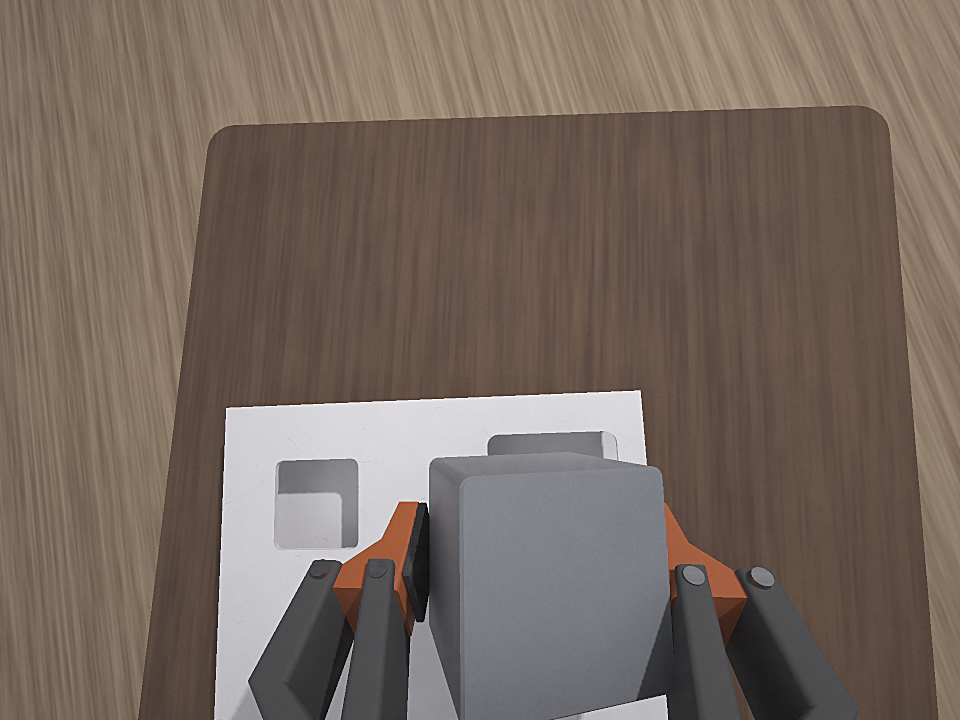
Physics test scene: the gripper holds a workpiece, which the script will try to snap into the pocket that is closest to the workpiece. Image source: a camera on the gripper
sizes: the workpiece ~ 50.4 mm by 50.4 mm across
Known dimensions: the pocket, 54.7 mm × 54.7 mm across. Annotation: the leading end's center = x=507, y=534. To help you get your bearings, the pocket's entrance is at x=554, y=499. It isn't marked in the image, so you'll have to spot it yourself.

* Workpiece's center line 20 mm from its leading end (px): x=530, y=554
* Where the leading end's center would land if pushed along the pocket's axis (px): x=511, y=505
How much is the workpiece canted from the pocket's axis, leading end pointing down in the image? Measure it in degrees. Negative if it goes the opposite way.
+1
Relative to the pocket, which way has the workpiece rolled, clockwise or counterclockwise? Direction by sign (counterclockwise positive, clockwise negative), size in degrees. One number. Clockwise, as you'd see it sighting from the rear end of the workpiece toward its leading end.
-1
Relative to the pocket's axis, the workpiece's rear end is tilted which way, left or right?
Right
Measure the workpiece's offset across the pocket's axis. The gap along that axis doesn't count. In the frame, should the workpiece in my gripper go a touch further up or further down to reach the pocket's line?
up
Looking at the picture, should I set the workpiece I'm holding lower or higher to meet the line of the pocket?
higher
